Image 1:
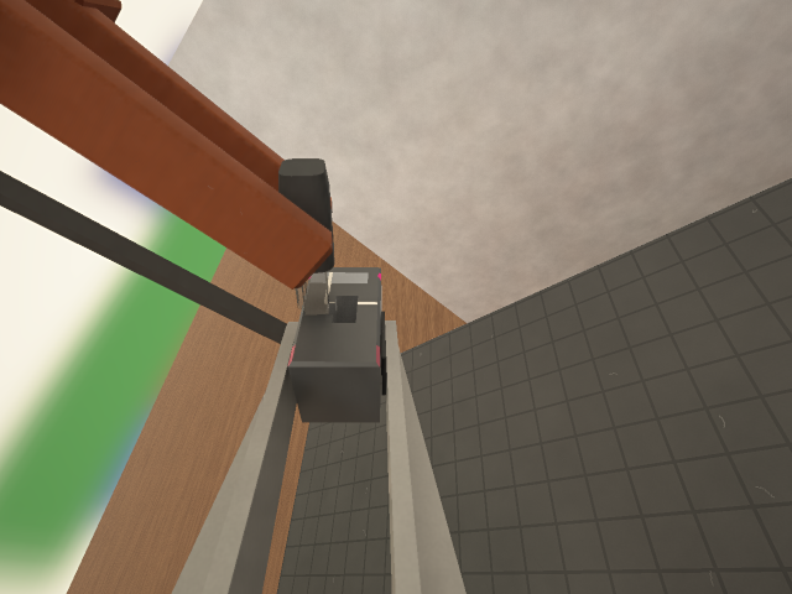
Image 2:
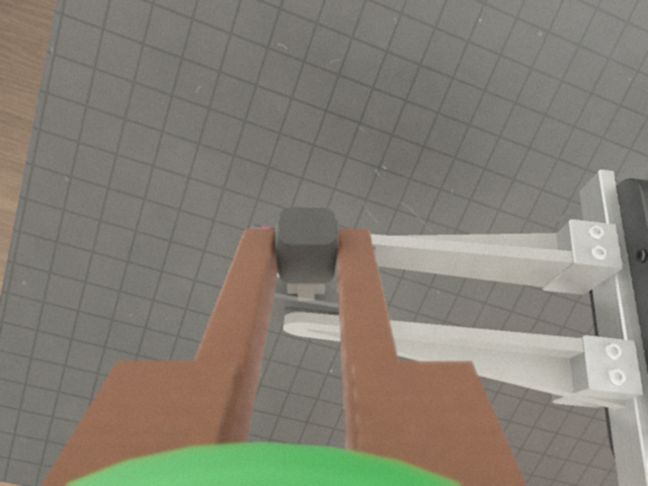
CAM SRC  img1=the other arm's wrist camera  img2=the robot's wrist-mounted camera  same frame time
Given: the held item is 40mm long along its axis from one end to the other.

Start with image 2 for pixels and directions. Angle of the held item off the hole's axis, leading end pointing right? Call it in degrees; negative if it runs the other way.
7
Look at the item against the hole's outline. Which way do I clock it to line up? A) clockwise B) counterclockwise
A
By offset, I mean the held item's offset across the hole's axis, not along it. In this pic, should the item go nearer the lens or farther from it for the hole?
Farther
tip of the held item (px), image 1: (317, 303)
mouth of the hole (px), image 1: (345, 308)
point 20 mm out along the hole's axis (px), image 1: (340, 253)
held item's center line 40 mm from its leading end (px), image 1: (302, 167)
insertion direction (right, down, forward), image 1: [-0.02, 0.75, 0.66]
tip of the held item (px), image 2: (306, 284)
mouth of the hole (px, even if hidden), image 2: (311, 262)
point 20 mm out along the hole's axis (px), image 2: (320, 236)
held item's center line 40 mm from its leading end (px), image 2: (307, 226)
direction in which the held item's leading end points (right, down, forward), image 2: [-0.04, 0.43, 0.90]
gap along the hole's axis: 1.4 mm
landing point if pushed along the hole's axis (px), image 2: (305, 285)
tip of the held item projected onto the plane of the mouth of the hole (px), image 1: (318, 307)
